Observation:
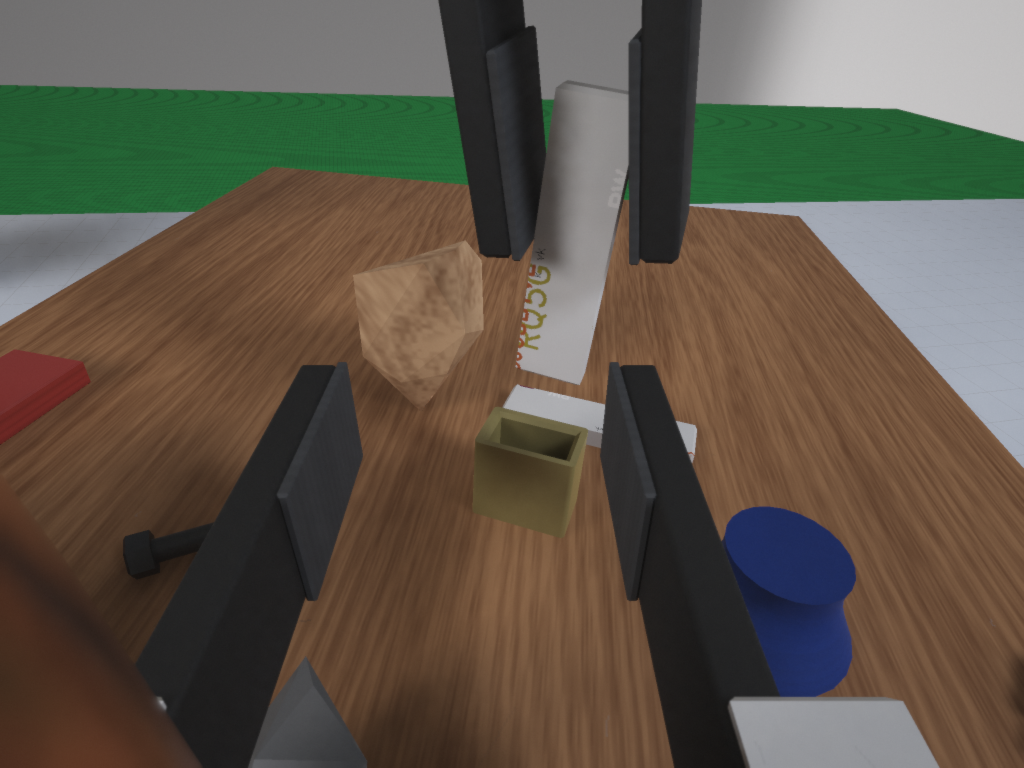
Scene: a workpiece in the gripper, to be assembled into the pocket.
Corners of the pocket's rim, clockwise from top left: [501, 414], [576, 432], [566, 457], [488, 437]
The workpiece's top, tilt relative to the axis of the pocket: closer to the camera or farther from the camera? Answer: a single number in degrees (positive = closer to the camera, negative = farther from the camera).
+1
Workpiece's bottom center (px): [549, 372]
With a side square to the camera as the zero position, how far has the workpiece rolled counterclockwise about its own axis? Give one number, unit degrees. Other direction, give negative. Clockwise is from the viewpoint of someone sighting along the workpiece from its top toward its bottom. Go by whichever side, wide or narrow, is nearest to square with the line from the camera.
-9
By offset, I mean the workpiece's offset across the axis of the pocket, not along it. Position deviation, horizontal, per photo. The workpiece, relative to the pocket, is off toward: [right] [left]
Right
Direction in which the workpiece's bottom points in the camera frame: [-0.12, 0.81, 0.57]
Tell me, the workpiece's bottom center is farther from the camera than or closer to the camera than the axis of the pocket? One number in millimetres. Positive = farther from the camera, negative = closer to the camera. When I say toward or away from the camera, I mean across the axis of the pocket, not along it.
0
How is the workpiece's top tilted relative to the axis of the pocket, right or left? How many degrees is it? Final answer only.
3° right
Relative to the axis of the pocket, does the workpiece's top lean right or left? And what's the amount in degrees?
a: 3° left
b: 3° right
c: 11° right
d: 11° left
b
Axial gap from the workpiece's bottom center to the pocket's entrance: 20 mm
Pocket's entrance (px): [532, 434]
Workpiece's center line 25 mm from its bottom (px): [567, 277]
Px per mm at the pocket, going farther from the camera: 2.4
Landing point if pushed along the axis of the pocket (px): [542, 437]
